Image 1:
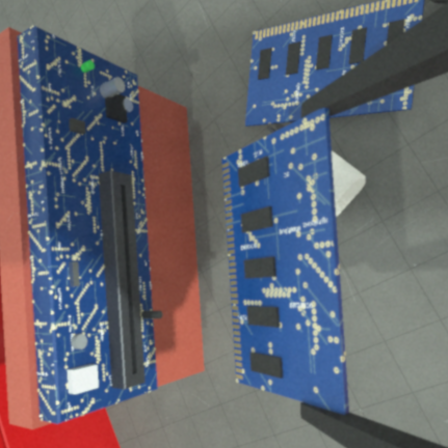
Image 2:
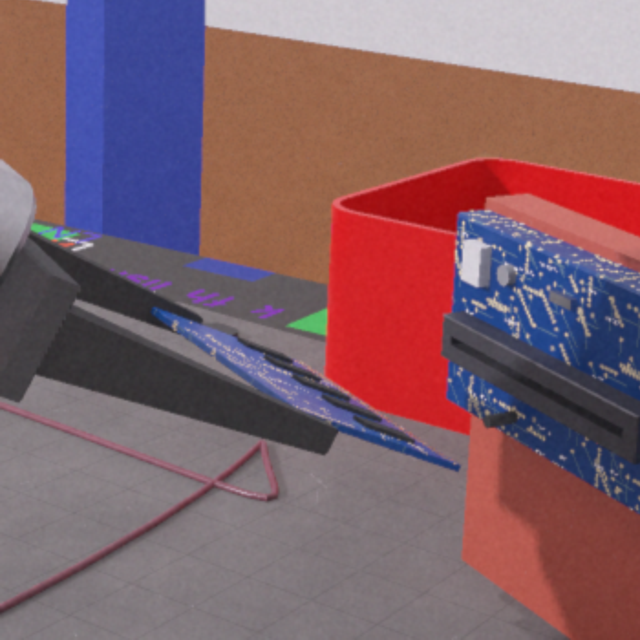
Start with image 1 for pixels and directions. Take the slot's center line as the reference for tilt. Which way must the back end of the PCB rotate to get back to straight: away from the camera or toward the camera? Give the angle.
Away from the camera, 26°
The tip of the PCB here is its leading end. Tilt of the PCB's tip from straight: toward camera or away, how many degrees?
Away, 26°
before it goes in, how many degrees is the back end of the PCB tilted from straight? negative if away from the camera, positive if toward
+26°
